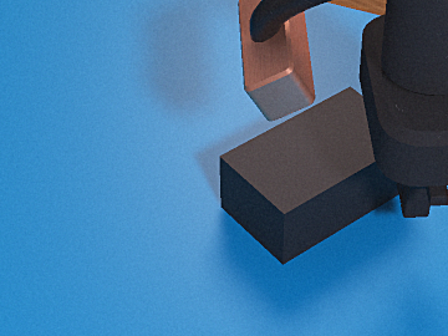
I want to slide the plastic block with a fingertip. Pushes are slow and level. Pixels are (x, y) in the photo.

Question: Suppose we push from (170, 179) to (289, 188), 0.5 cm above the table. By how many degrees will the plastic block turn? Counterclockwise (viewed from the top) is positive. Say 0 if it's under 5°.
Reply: 14
